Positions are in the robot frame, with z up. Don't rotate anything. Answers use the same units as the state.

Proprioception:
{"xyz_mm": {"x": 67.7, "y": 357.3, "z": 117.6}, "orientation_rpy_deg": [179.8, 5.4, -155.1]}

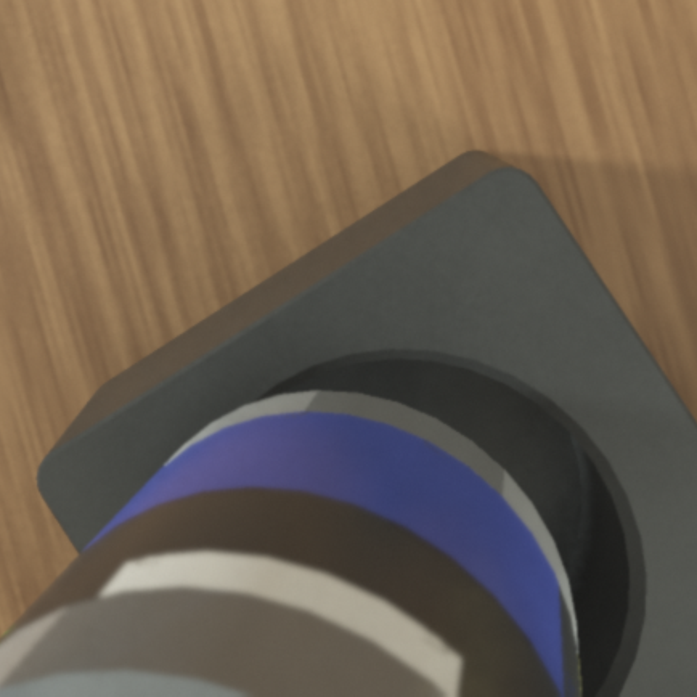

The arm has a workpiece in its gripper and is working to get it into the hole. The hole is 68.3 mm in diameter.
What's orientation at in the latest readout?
[179.8, 5.4, -155.1]
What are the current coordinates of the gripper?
{"x": 67.7, "y": 357.3, "z": 117.6}
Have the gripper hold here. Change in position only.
{"x": 0.0, "y": 0.0, "z": 0.0}
